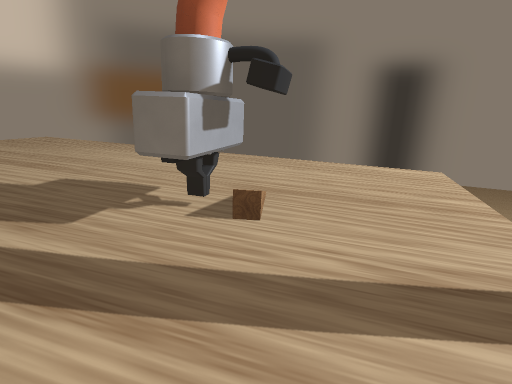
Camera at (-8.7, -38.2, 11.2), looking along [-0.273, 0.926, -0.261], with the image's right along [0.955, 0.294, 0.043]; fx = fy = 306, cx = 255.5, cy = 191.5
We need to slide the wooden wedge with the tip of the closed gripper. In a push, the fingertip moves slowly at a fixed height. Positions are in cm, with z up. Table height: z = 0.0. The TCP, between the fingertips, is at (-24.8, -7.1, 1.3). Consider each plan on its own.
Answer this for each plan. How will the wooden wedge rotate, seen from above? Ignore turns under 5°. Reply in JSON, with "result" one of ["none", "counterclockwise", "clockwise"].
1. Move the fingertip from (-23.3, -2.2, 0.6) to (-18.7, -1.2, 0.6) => {"result": "clockwise"}
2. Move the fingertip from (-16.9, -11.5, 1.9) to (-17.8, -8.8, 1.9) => {"result": "none"}
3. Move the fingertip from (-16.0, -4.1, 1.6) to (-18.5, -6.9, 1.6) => {"result": "clockwise"}
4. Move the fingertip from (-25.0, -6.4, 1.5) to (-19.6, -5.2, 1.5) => {"result": "clockwise"}
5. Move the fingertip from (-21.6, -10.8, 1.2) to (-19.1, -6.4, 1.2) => {"result": "counterclockwise"}
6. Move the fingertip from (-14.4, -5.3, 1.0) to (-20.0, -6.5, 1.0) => {"result": "clockwise"}
